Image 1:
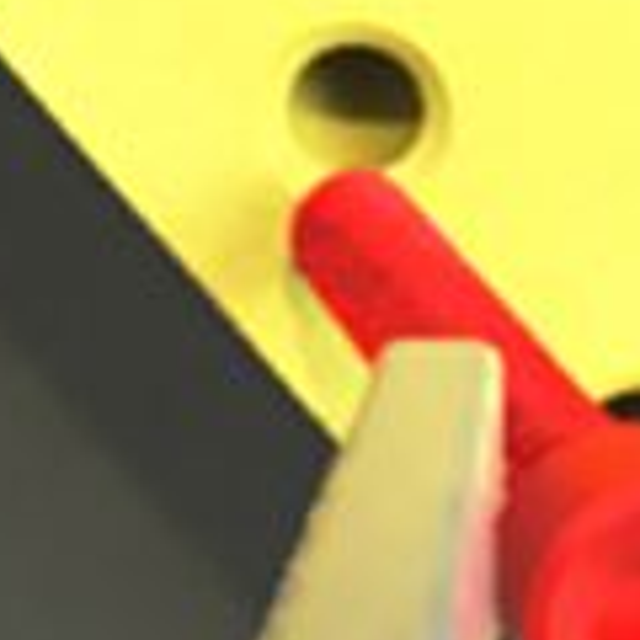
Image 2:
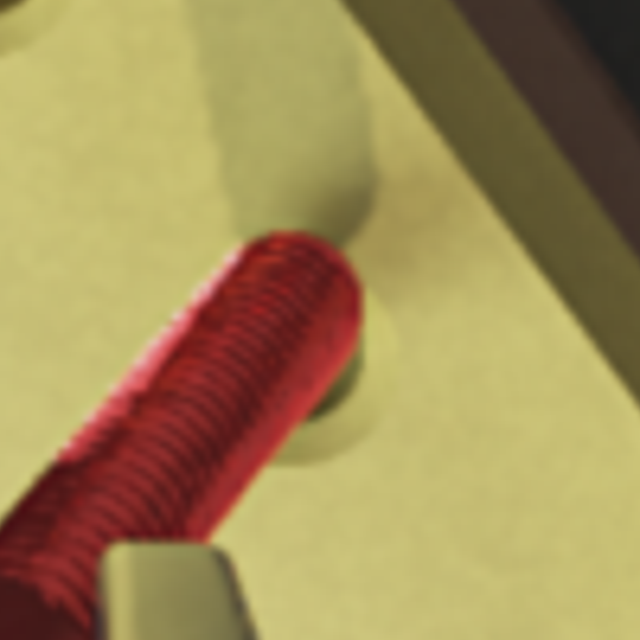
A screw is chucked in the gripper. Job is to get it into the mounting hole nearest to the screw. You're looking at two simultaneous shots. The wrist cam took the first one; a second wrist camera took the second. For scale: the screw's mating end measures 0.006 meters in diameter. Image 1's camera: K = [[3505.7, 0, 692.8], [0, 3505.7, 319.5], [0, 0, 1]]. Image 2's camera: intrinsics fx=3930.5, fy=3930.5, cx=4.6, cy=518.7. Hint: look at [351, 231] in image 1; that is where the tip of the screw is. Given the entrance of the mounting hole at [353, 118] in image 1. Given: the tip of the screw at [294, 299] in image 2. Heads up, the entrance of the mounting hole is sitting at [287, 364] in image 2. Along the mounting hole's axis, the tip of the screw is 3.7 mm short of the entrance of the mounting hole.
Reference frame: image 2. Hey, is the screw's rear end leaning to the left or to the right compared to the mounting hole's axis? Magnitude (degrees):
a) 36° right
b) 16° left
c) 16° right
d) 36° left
b

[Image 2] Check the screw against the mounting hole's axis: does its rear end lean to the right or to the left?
left

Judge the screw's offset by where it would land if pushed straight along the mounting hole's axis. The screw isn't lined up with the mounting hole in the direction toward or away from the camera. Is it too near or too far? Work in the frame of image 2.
Too near

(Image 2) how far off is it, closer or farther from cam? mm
closer, 3.9 mm

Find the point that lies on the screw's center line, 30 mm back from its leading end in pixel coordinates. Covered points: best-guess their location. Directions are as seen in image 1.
[553, 477]

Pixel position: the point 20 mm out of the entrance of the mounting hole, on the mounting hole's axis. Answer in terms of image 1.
[333, 271]

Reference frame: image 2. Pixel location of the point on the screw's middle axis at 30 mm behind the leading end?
[43, 609]

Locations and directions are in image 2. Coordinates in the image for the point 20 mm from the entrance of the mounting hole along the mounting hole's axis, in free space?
[295, 562]

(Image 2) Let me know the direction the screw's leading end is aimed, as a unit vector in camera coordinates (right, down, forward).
[0.33, -0.37, 0.87]

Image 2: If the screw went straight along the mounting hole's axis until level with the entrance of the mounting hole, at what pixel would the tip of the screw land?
[292, 268]

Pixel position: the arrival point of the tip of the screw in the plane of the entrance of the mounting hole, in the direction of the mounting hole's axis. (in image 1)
[354, 204]
